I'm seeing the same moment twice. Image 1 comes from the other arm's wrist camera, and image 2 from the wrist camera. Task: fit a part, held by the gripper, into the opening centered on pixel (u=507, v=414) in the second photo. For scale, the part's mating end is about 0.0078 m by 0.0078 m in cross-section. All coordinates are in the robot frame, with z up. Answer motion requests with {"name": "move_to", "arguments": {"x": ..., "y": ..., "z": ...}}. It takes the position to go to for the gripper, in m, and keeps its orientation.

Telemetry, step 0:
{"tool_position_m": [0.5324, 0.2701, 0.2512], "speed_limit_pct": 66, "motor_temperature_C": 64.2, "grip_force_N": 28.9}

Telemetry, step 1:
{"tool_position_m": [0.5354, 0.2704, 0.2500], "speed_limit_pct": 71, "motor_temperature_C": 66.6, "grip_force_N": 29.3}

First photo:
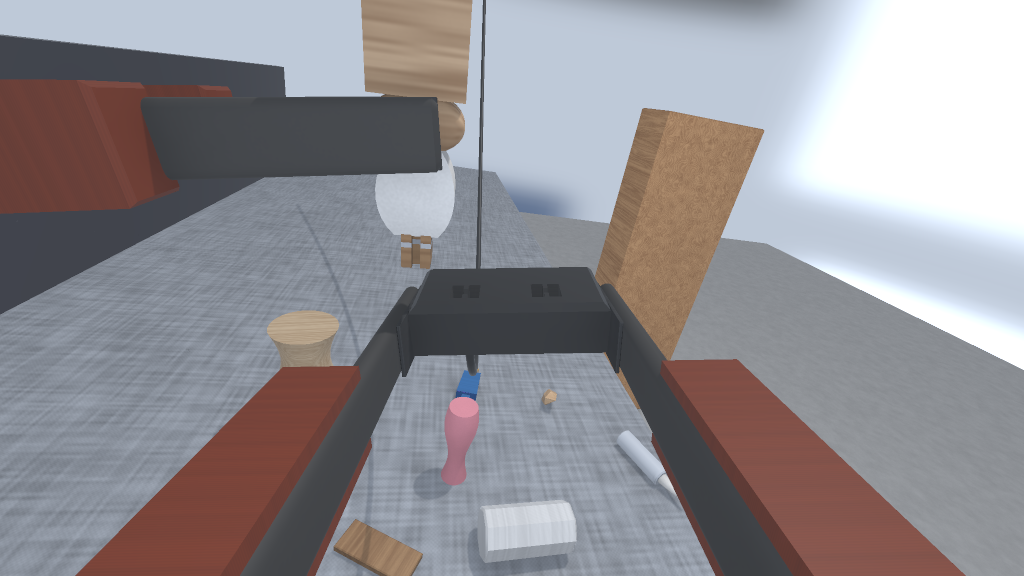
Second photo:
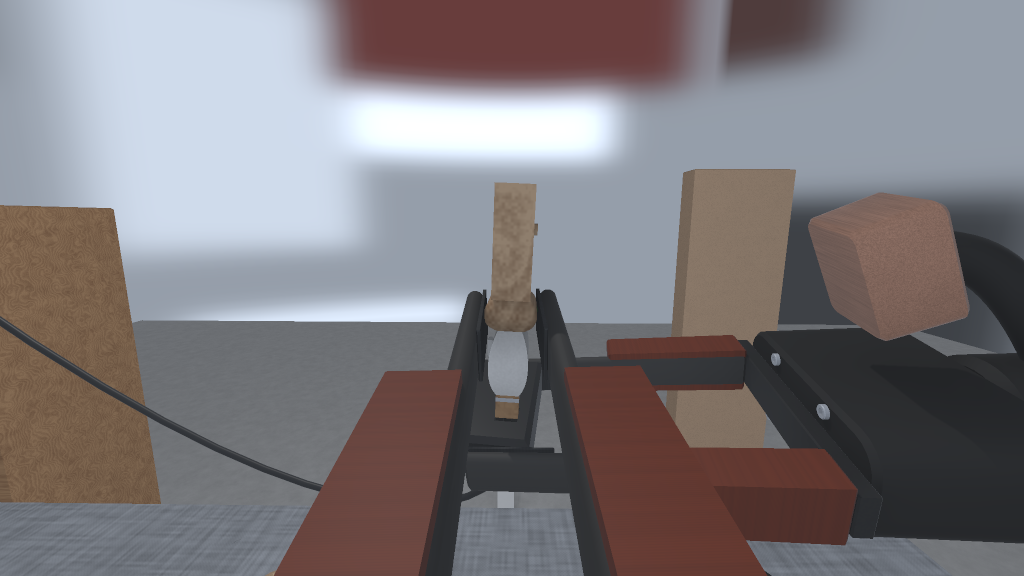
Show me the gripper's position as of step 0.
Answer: [0.5324, 0.2701, 0.2512]
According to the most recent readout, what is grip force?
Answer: 29.3 N
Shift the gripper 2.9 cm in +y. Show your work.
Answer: Now at [0.5354, 0.2704, 0.2500]
Move by [0.0000, 0.0290, 0.0000]
x: 0.5354 + 0.0000 = 0.5354
y: 0.2704 + 0.0290 = 0.2994
z: 0.2500 + 0.0000 = 0.2500
Final answer: {"name": "move_to", "arguments": {"x": 0.5354, "y": 0.2994, "z": 0.2500}}
